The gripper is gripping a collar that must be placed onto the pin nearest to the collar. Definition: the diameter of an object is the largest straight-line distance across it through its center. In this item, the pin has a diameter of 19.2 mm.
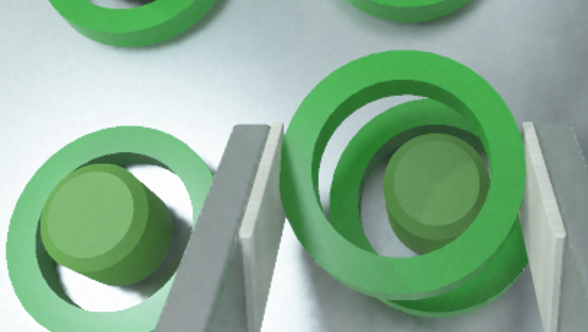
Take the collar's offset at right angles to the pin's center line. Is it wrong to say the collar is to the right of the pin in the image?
Yes
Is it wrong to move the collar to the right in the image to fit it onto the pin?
No
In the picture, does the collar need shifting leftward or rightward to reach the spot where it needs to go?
It needs shifting rightward.
